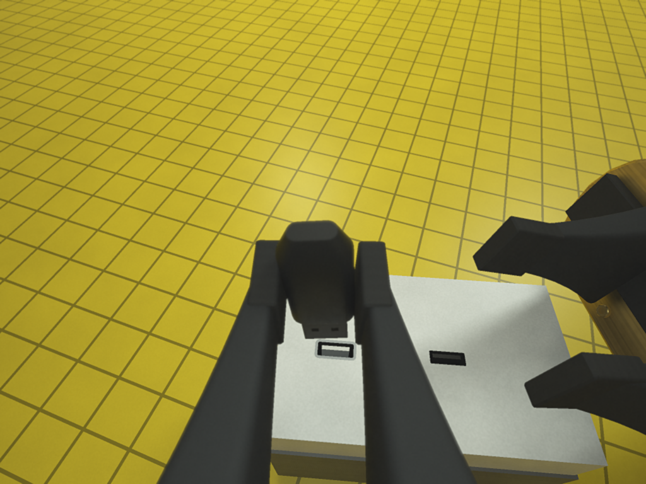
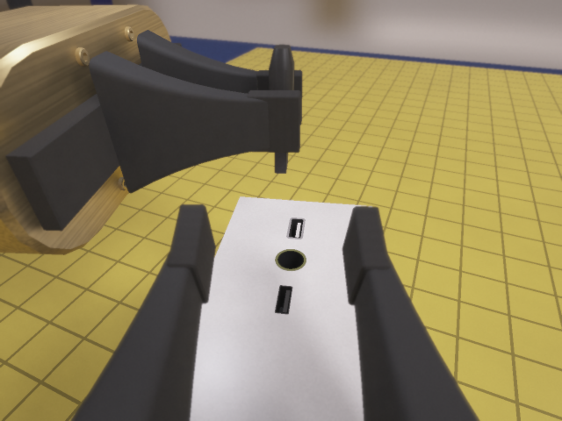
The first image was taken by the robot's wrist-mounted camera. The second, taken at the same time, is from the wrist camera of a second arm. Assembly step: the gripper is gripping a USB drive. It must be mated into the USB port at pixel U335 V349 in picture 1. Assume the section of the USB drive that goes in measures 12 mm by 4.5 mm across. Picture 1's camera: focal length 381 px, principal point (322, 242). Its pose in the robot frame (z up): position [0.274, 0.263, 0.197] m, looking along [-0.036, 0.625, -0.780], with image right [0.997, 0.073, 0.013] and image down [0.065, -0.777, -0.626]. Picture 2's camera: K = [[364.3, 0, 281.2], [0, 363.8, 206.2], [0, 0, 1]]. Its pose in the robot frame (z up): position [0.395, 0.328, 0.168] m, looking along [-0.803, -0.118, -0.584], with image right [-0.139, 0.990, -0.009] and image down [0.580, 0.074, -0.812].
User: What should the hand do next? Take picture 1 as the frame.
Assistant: Tilt the USB drive's upper end 5° right, pivoting on its tip. Twist it 4° clockwise, as seen from its upper end. Move the USB drive 3.3 mm right and 6.5 mm away from the camera. Then guide it straight in.
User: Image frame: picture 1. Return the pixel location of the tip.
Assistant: (326, 331)
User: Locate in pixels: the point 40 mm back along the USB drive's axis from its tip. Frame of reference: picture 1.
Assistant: (313, 242)
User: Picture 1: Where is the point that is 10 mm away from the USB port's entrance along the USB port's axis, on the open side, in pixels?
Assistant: (336, 337)
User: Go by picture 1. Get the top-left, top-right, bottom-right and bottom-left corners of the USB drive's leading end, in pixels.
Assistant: (305, 324), (347, 323), (348, 338), (304, 339)
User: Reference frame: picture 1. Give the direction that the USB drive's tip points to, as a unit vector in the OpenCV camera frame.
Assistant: [0.07, 0.63, 0.77]
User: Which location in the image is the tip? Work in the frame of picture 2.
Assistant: (281, 167)
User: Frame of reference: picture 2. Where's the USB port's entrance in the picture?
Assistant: (296, 228)
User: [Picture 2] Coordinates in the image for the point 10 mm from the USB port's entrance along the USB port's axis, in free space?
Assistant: (296, 209)
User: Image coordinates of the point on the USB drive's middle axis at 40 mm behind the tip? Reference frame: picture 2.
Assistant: (282, 57)
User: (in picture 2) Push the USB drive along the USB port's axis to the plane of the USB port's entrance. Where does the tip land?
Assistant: (282, 222)
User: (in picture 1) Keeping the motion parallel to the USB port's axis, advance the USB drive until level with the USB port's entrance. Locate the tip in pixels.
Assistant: (324, 367)
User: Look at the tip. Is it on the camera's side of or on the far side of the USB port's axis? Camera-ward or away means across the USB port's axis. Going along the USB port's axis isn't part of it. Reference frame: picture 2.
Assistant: far side
